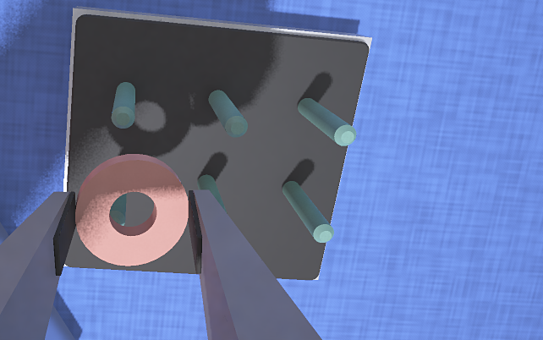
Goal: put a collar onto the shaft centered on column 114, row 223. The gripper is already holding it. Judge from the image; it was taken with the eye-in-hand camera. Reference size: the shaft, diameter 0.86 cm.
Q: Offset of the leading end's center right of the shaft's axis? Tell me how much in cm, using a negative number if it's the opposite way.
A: 0.60
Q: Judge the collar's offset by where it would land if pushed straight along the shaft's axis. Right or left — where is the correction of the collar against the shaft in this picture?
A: Left
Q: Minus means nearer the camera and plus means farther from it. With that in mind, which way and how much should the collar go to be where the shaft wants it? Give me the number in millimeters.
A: +13.8 mm
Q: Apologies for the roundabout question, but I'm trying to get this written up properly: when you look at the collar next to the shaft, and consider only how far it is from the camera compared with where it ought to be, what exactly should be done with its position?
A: Move it farther from the camera
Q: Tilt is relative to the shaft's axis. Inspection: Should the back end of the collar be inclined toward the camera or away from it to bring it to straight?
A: The back end should be inclined 4° away from the camera.
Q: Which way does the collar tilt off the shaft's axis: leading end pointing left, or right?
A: Left
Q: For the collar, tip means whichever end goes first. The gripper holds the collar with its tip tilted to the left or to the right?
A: The tip is tilted to the left.
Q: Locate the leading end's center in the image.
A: (131, 205)
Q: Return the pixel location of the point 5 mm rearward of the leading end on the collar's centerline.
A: (132, 212)
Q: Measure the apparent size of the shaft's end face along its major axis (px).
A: 13
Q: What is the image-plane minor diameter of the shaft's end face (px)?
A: 11
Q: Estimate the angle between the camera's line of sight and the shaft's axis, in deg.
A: 32
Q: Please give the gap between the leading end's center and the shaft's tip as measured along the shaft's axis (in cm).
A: 1.05
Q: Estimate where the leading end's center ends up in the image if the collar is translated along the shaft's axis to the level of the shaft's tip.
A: (131, 191)
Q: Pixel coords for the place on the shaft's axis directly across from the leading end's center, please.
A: (112, 239)
